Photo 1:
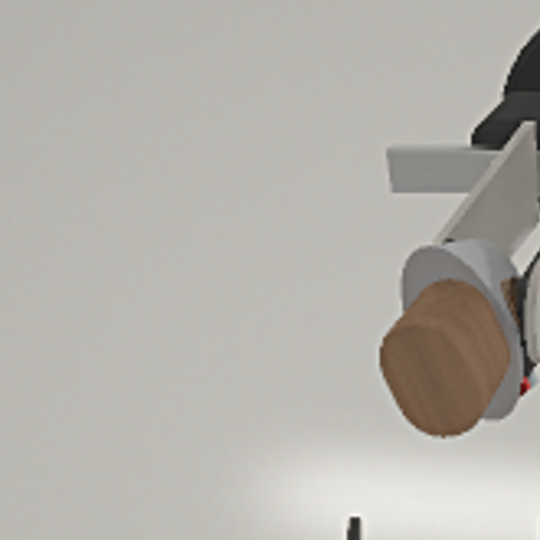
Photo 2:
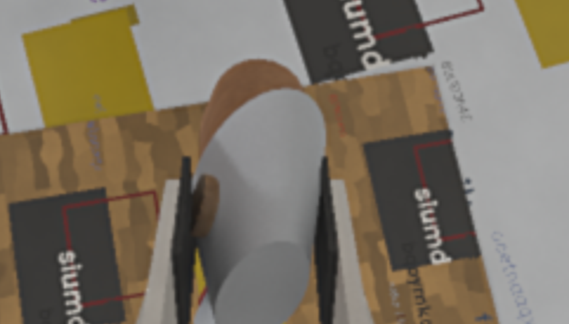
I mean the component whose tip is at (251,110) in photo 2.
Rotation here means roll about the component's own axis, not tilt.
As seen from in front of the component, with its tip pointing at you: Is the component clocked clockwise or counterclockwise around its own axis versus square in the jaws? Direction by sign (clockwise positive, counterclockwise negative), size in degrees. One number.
-21
